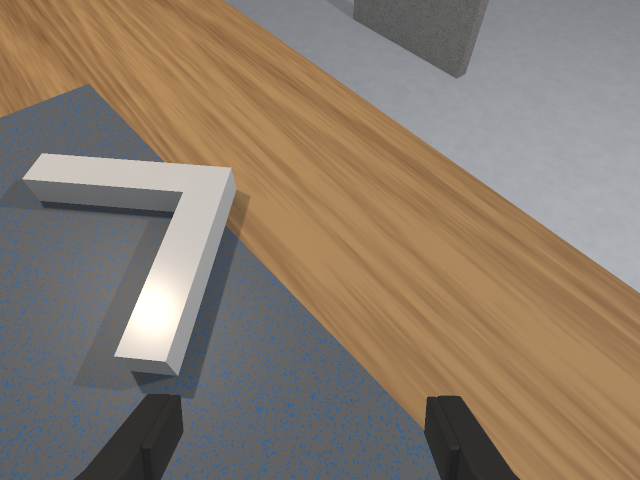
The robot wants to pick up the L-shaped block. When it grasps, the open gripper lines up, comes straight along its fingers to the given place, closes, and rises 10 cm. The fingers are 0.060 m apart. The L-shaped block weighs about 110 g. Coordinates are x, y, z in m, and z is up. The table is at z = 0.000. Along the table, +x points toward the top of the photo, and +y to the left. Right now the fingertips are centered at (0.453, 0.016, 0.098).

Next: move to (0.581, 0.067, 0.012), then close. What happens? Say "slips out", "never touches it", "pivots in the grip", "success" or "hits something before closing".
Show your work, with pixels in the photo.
Open fingertips: (179, 225) and (277, 226)
Their height above the table: 0.012 m
Way in: a finger hits the L-shaped block at (162, 241).
Answer: hits something before closing

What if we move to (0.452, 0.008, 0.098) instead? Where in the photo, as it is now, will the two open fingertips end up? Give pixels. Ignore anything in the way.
(212, 417) and (456, 418)

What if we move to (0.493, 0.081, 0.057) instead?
(63, 327) and (218, 328)
